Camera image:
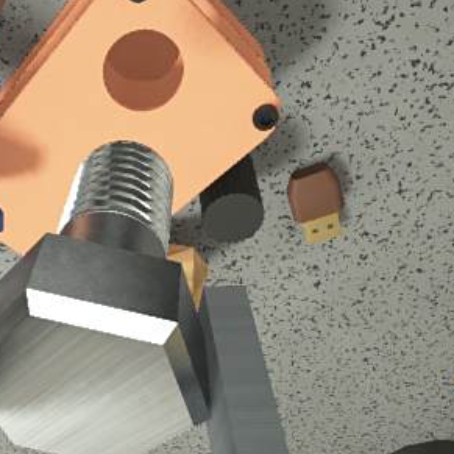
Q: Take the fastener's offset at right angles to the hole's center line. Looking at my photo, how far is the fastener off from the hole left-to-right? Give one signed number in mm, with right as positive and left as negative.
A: -3.5 mm
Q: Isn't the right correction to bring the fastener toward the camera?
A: Yes
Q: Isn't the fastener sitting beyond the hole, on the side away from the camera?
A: Yes
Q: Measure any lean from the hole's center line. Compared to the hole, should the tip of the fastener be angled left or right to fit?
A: Left.
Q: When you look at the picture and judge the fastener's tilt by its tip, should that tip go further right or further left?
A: The tip should go further left.
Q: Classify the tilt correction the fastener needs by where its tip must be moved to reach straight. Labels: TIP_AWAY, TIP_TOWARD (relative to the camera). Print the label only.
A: TIP_TOWARD
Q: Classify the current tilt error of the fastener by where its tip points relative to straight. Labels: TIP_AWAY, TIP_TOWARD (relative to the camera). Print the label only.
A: TIP_AWAY
